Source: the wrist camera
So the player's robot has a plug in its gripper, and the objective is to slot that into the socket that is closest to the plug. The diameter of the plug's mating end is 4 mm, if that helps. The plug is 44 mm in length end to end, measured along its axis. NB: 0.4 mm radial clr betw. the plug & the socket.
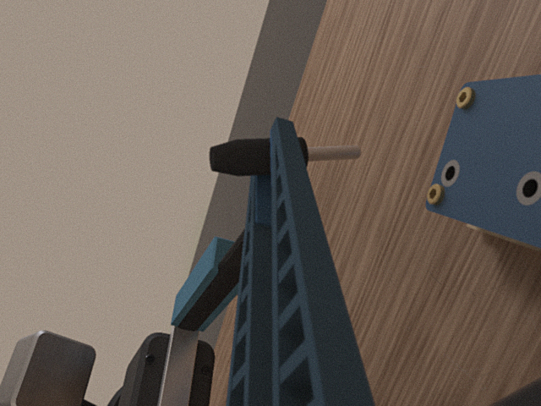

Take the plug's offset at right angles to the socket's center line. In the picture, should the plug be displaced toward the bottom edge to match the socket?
No
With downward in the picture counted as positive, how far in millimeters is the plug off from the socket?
+1.5 mm
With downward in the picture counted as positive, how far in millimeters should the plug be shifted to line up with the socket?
-1.5 mm
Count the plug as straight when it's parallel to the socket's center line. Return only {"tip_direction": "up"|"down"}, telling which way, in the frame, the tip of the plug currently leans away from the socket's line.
{"tip_direction": "up"}
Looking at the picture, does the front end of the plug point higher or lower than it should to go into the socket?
higher
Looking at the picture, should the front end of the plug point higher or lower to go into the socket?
lower
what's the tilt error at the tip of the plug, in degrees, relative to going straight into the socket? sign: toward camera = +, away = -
-6°
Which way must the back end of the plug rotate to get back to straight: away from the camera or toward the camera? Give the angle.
Away from the camera, 6°
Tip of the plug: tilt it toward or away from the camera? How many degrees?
Toward, 6°
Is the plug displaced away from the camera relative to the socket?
Yes
